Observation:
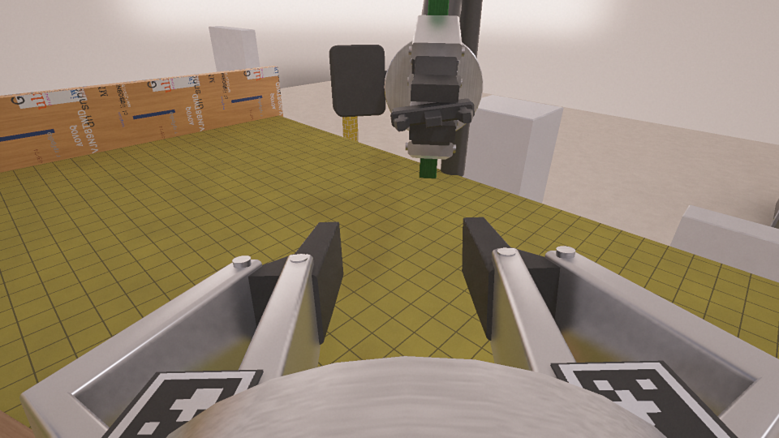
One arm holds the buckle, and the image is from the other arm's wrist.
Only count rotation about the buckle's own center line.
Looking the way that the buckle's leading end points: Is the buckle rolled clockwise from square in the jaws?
Yes
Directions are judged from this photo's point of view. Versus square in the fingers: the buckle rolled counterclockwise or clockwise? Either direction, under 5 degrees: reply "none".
Counterclockwise
